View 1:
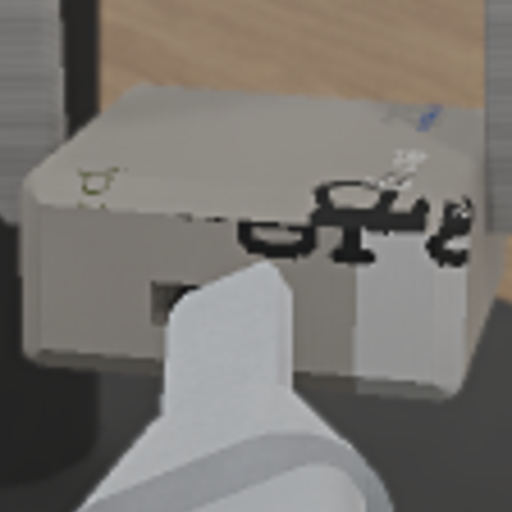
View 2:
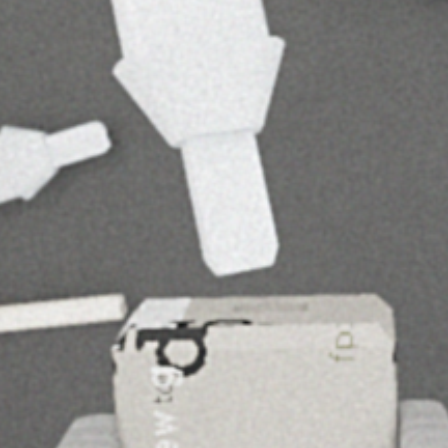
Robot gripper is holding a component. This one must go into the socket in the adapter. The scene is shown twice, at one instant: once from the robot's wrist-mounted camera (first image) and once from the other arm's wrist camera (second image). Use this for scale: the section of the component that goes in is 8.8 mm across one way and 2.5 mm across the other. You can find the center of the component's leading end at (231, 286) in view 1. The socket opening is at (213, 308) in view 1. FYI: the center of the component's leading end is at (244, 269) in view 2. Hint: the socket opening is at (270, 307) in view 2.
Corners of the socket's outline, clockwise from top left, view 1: (151, 281), (277, 292), (276, 335), (150, 325)

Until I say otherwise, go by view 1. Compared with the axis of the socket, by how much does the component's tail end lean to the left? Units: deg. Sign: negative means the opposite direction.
-10.6

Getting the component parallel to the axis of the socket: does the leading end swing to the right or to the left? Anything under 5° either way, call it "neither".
Right
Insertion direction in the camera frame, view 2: [0.03, 0.98, 0.18]
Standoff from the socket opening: 6.2 mm
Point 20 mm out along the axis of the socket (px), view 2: (264, 154)
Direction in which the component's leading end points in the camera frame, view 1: [-0.05, -0.55, 0.83]

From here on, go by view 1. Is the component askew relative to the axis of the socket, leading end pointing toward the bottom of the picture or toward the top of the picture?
Up

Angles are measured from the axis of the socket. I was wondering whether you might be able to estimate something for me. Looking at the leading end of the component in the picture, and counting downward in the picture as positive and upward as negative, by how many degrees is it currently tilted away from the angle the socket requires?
-18.3°
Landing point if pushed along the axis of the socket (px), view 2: (246, 317)

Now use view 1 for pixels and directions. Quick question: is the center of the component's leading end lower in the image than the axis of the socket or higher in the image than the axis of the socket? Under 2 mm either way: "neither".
Higher

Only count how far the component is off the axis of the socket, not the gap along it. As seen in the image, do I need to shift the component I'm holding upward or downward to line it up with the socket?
downward
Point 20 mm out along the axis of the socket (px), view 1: (147, 398)
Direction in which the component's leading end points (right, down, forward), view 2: [0.22, 0.97, -0.13]
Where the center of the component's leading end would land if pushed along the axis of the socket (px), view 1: (249, 262)

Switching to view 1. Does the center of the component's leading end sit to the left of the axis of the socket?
No

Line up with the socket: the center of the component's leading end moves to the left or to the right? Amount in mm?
Left, 2.8 mm
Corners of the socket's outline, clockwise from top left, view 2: (234, 304), (308, 302), (307, 310), (231, 312)
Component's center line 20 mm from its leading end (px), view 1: (225, 463)

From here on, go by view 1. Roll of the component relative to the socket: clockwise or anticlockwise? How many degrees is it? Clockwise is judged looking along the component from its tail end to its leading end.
Anticlockwise, 27.4°

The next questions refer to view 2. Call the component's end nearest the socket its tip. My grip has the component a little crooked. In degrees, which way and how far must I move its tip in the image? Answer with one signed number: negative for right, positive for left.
9.5°

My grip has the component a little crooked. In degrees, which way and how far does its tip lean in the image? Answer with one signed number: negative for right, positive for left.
-9.5°
